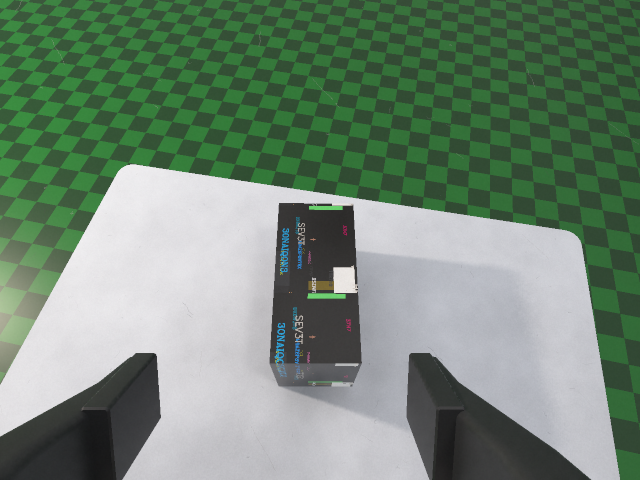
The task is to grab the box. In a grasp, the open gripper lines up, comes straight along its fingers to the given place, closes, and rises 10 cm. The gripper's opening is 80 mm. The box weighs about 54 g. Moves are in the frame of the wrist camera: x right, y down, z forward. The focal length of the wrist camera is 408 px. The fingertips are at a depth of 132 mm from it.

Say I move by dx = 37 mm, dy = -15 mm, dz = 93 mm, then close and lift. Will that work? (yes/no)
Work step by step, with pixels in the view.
Open fingertips: (292, 298) and (437, 298)
Their height above the table: 38 mm
Way in: a finger hits the box at (276, 341).
Answer: no

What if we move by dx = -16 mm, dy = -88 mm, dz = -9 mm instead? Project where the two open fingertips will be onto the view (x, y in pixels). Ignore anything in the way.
(94, 104) and (359, 106)

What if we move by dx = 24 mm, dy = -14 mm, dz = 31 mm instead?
(249, 322) and (449, 322)

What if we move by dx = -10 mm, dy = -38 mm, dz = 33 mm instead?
(166, 263) and (364, 263)

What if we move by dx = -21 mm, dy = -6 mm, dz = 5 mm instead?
(102, 362) and (342, 362)

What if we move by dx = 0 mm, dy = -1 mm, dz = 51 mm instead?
(204, 343) and (382, 343)

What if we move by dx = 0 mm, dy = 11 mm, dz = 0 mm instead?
(159, 420) and (407, 420)

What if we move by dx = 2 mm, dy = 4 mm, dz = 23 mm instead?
(188, 376) and (399, 375)
